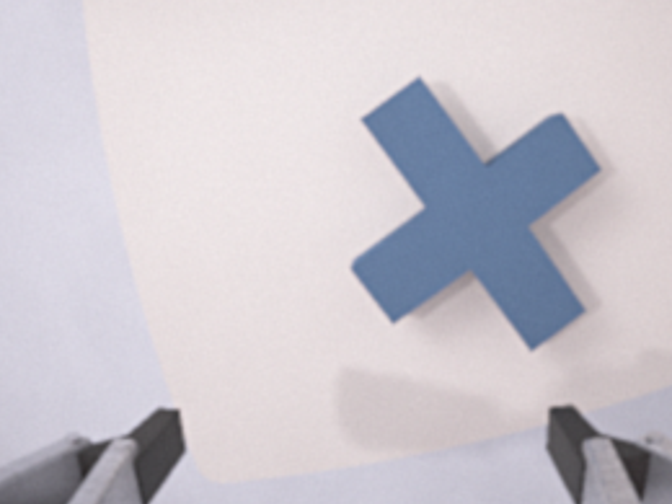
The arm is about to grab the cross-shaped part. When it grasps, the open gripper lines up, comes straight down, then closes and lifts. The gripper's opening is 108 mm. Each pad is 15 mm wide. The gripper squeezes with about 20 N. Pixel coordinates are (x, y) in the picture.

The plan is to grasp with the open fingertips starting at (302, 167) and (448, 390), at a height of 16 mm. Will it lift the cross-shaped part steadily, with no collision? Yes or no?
Yes
